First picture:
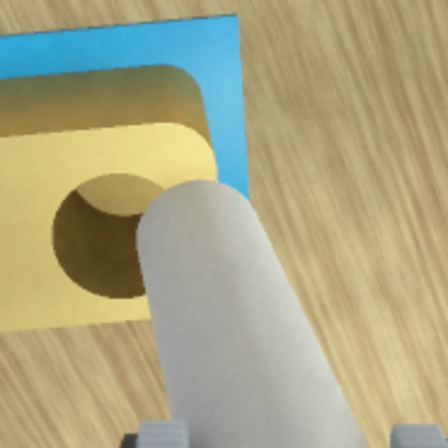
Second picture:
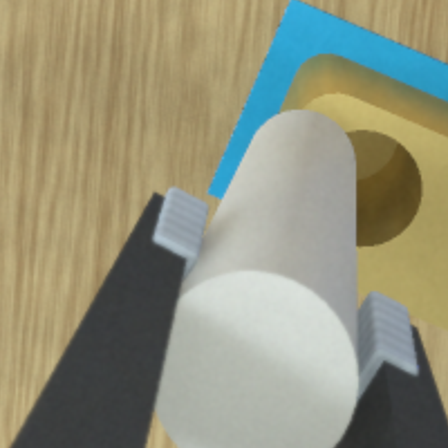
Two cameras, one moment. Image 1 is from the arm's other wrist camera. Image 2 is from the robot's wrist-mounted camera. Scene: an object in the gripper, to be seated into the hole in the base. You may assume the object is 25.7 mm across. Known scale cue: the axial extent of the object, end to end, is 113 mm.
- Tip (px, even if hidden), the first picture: x=197, y=236
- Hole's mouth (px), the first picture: x=120, y=237
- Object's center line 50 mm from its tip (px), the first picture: x=237, y=355
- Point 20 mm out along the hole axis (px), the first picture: x=117, y=276
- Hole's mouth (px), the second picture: x=362, y=188
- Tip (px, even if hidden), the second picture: x=301, y=163
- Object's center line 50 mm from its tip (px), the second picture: x=286, y=225
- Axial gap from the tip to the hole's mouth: 2.1 mm
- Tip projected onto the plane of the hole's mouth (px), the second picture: x=301, y=160
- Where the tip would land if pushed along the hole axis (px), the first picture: x=197, y=232
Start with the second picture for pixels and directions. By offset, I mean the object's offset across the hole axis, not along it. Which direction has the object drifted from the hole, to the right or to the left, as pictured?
It has drifted to the left.
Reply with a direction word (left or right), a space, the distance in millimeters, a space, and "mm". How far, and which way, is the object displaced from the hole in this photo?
left 13.6 mm
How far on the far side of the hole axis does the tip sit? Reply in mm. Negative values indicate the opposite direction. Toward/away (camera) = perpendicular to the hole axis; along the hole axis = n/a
-8.7
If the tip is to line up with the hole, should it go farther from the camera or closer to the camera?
Farther
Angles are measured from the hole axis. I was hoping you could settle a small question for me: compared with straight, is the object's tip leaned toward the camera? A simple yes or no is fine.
No
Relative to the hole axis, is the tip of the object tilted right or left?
Right
